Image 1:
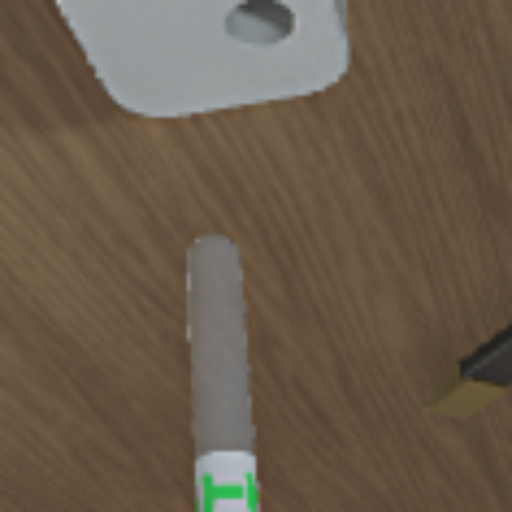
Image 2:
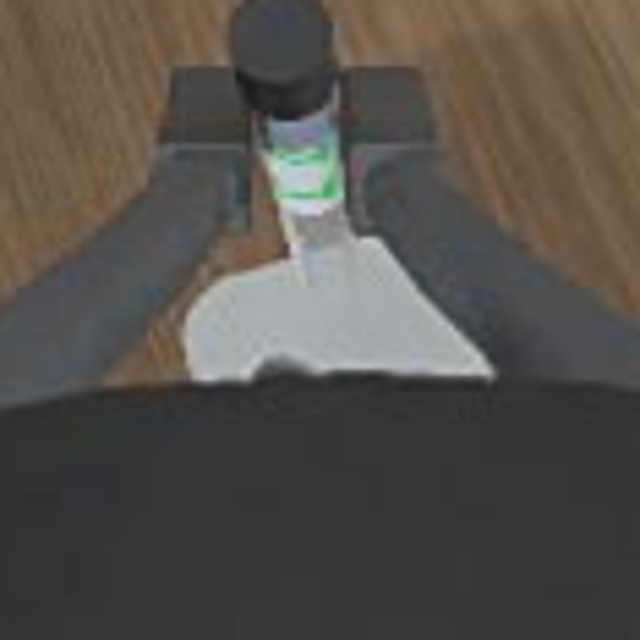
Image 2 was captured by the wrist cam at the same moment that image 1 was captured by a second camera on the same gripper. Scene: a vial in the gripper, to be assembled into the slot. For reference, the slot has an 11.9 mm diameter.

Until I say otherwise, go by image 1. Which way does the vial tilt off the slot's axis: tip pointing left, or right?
left
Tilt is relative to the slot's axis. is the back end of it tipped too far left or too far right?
right
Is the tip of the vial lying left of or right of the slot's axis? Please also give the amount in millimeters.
7 mm left
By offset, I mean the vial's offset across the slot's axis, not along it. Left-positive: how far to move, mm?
-7 mm
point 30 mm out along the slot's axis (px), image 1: (260, 165)
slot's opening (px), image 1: (261, 25)
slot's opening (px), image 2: (283, 388)
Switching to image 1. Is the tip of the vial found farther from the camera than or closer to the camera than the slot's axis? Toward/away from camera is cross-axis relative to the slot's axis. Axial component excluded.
farther
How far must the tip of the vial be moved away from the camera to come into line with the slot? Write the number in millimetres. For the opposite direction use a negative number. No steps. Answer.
-6
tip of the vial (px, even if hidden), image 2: (330, 278)
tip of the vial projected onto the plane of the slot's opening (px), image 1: (217, 46)
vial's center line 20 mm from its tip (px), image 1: (218, 351)
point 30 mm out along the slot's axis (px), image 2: (278, 339)
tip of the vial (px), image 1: (212, 239)
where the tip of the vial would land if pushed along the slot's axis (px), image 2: (329, 353)
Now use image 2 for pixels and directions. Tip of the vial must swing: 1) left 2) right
1
